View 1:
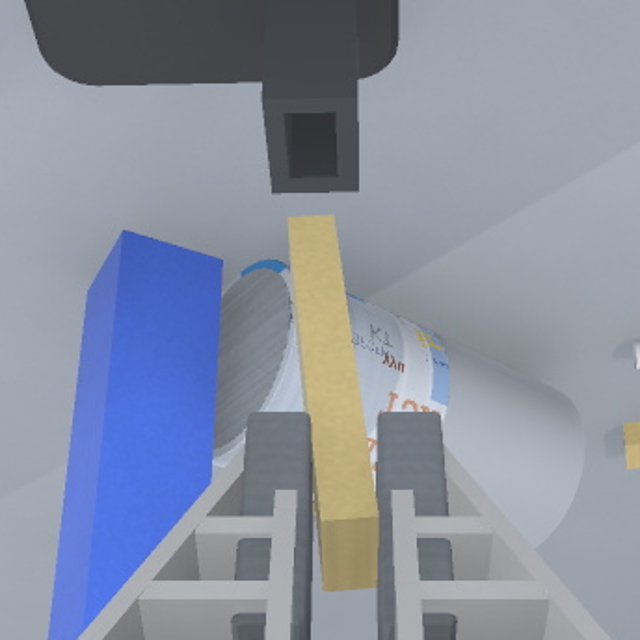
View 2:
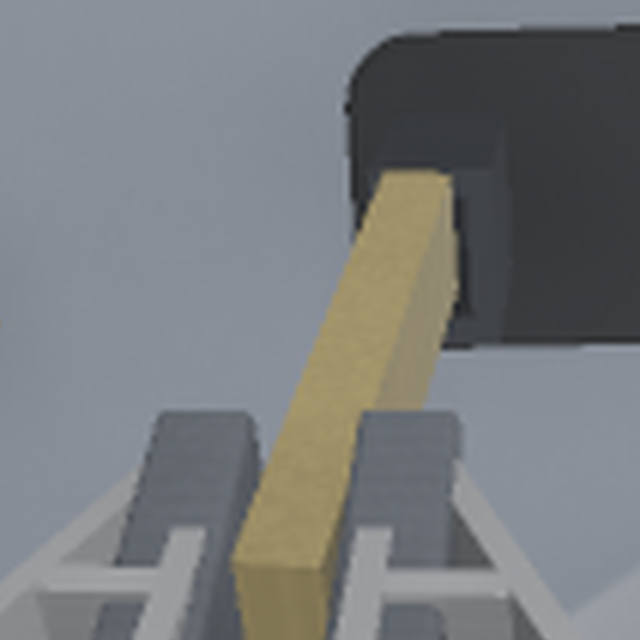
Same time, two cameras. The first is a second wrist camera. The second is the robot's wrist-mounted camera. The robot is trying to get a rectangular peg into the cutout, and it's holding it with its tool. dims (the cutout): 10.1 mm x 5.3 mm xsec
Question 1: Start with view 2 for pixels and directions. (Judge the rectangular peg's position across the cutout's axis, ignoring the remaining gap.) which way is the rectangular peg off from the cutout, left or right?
left

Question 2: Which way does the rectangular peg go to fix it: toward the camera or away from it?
Away from the camera, 5 mm.

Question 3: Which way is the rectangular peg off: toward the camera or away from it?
Toward the camera, 5 mm.

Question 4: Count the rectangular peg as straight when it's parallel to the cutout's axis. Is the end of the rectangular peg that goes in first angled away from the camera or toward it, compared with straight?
toward

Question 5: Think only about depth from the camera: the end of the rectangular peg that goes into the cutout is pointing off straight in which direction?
Toward the camera
